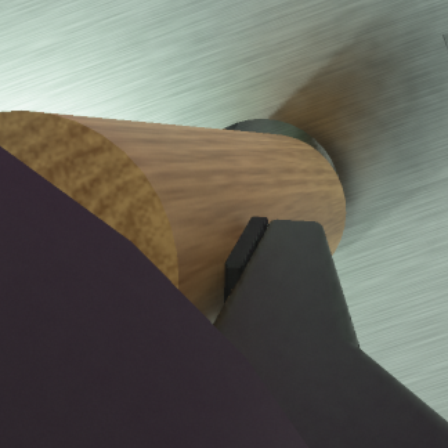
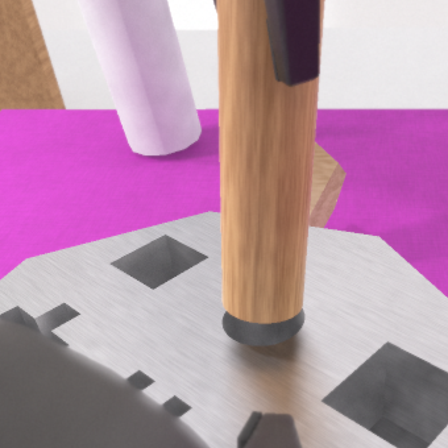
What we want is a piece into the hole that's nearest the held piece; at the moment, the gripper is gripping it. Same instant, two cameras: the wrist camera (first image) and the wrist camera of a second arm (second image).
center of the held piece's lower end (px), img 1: [269, 211]
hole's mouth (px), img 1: [262, 197]
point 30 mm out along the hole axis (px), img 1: [236, 228]
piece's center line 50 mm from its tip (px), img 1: [203, 228]
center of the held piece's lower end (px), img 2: [263, 301]
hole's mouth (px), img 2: [263, 318]
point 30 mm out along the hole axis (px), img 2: [256, 256]
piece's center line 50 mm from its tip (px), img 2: [266, 176]
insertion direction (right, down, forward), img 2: [0.02, 0.74, 0.67]
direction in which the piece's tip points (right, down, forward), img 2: [-0.09, 0.82, 0.57]
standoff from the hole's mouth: 11.1 mm
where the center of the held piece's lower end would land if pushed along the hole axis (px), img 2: [265, 323]
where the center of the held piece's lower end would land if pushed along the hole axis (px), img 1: [277, 200]
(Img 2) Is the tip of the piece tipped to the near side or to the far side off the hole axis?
near side
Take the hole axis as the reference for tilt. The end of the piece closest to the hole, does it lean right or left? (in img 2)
It leans left.
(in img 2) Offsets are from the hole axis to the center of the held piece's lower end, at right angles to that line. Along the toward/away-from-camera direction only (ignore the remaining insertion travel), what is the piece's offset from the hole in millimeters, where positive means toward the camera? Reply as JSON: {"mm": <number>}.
{"mm": 3.2}
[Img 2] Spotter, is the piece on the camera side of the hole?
Yes
